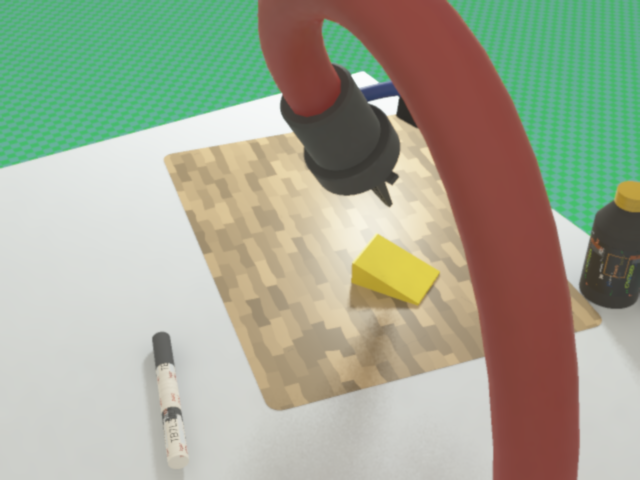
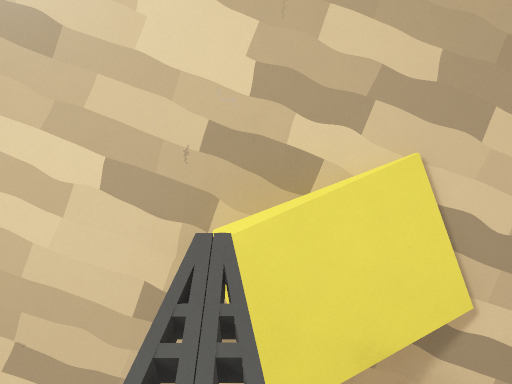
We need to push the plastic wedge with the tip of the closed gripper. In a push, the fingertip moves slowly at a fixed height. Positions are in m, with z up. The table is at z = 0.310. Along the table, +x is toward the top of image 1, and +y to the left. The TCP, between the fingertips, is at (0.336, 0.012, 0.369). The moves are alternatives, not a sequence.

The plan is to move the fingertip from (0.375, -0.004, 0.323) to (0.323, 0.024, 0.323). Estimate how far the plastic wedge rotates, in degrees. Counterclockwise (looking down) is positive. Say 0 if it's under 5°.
22

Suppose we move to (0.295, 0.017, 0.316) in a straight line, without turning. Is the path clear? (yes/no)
no

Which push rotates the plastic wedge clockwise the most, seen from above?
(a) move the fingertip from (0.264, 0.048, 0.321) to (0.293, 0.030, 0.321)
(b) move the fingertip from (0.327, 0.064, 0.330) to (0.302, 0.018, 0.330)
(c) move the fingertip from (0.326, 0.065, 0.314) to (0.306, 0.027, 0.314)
(a)
